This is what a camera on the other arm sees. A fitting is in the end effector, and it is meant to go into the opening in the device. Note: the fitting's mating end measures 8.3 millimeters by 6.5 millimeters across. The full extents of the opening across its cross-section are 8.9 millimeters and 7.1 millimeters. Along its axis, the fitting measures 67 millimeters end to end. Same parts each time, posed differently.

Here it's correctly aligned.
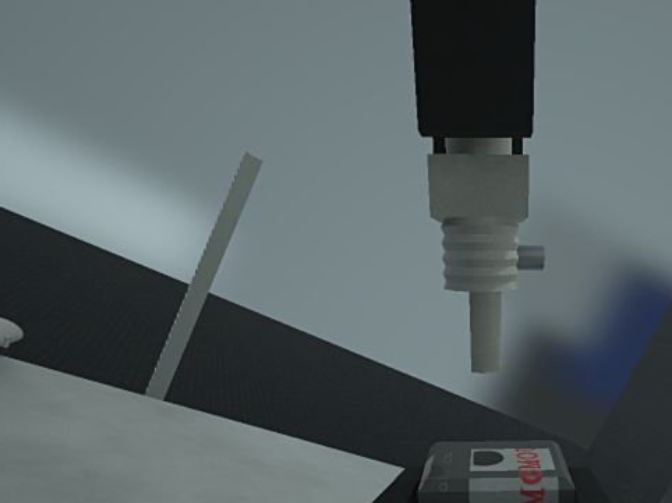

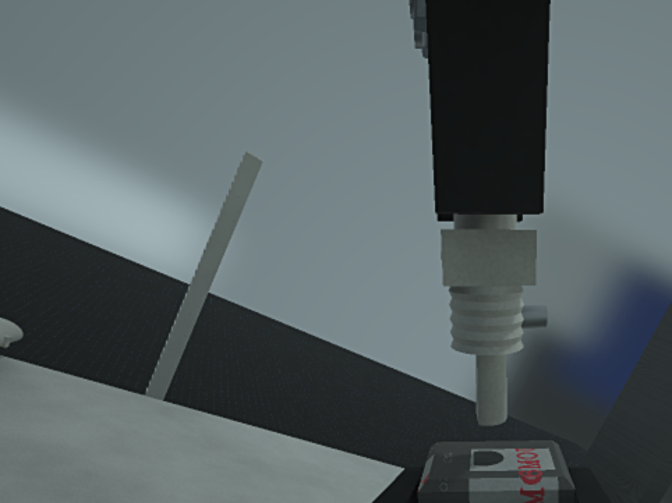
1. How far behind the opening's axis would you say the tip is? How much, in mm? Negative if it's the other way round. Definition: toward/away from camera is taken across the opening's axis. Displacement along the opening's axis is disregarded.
0.9
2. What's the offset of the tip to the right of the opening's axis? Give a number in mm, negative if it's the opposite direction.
1.0
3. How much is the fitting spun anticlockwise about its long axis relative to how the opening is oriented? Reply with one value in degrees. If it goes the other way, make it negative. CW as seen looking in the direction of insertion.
5
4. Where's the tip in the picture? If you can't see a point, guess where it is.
(487, 419)

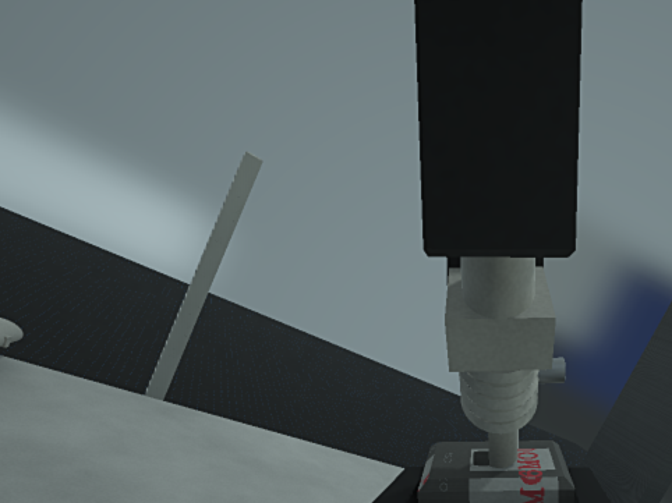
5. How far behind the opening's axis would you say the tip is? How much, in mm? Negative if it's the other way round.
-2.4
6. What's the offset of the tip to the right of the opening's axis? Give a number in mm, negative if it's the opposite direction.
3.4
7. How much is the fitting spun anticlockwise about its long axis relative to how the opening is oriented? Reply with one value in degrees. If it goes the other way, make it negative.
1
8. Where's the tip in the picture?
(499, 455)
